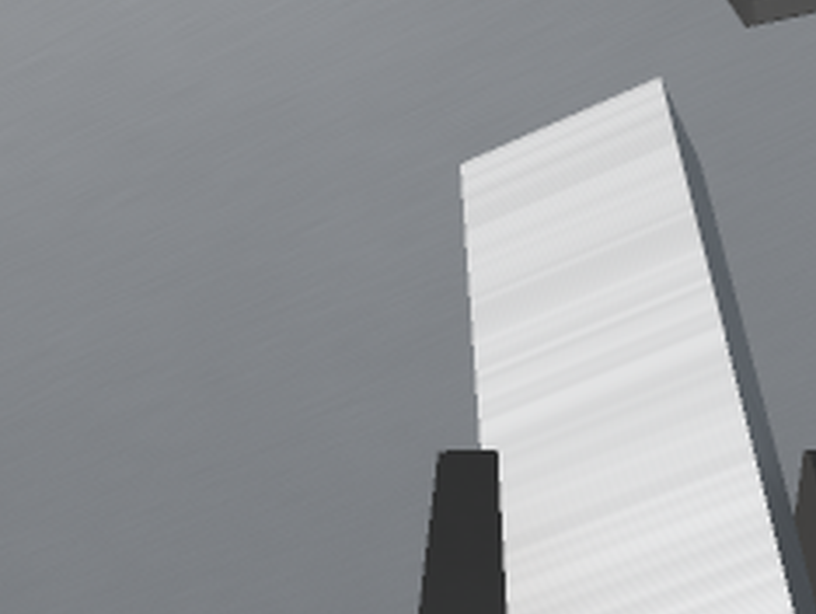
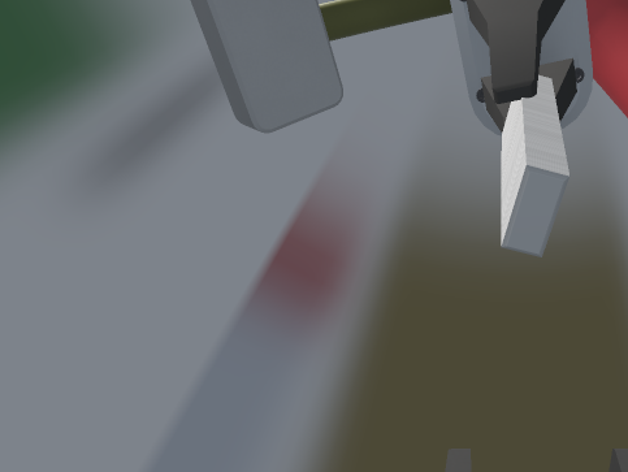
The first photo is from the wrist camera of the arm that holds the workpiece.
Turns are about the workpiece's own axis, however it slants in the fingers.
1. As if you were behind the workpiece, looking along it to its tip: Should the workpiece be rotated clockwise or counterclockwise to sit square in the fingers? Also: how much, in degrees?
26.1° clockwise
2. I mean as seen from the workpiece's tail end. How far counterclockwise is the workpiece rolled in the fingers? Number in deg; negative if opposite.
26.1
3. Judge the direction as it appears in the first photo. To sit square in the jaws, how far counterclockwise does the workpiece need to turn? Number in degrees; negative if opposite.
-26.1
